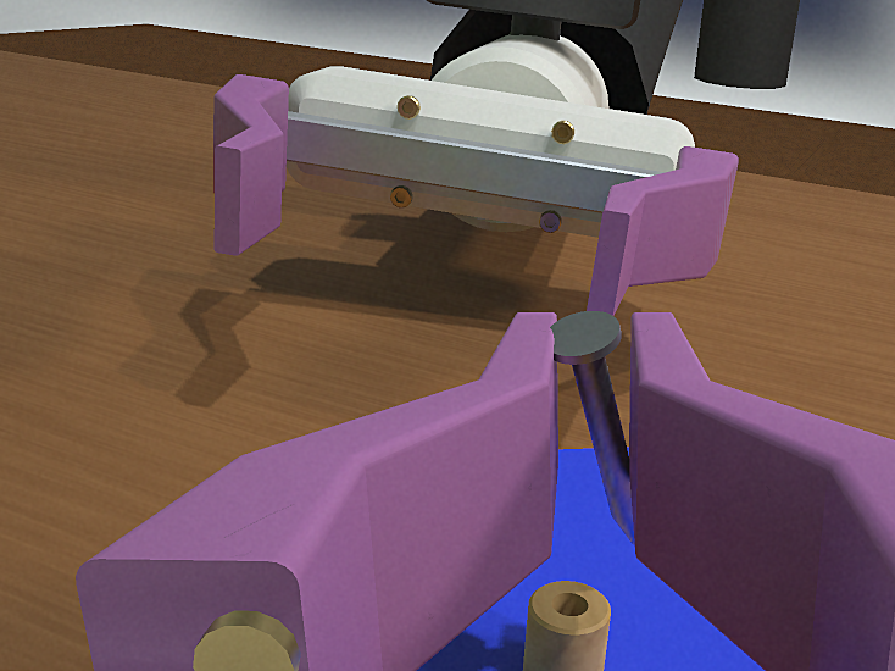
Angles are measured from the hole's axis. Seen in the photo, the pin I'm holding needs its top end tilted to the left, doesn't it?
No
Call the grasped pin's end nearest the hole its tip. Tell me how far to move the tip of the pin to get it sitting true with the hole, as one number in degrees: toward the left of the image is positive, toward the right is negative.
16°
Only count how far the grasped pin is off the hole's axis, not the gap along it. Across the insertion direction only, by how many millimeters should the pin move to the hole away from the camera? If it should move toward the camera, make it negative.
-1.7 mm
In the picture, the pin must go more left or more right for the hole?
More left
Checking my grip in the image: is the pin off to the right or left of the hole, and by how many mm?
Right, 6.5 mm
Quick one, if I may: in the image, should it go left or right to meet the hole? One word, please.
left
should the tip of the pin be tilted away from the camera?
no
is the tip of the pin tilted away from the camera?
yes
